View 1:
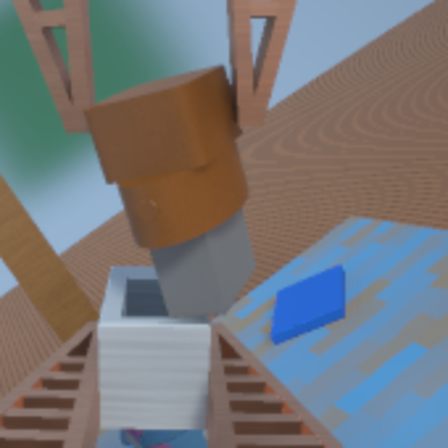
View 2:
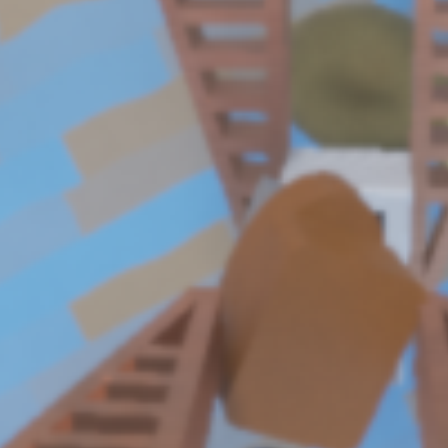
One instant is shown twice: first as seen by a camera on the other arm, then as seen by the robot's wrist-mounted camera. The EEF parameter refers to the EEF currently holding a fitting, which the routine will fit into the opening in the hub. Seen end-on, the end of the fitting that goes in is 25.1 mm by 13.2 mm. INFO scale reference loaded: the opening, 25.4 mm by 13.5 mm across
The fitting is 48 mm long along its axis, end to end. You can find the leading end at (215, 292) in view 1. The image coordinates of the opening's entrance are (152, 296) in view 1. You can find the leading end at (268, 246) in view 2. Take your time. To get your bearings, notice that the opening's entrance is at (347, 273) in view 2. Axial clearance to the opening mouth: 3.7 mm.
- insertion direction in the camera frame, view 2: [0.17, -0.39, 0.91]
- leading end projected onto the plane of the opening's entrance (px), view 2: (270, 239)
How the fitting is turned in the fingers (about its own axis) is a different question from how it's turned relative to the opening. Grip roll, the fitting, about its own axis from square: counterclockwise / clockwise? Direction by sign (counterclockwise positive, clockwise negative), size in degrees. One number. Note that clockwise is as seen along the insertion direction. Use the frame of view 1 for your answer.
-22
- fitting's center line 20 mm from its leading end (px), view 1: (193, 210)
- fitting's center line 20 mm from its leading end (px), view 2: (289, 285)
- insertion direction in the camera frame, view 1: [0.03, 0.91, 0.41]
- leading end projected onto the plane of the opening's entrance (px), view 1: (215, 307)
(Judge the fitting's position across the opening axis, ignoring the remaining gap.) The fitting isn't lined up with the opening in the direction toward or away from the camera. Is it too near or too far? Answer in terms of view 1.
Too near
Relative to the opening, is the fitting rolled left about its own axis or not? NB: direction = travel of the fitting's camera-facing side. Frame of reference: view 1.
yes
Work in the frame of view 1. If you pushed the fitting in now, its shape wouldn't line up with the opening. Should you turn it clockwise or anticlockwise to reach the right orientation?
Turn it anticlockwise.
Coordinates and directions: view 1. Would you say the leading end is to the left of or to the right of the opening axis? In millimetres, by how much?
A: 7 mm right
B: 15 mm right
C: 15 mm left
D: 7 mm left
B
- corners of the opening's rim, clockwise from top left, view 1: (126, 278), (179, 279), (181, 317), (120, 316)
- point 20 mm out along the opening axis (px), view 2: (342, 316)
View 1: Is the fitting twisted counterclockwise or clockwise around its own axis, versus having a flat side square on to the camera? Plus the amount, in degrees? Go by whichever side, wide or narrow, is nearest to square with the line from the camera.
24° clockwise
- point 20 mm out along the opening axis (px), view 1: (152, 215)
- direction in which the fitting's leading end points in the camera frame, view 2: [-0.11, -0.38, 0.92]
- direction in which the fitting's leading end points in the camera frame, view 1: [0.31, 0.88, 0.37]
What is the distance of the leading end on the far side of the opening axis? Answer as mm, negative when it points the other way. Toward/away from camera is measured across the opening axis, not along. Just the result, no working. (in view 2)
-4
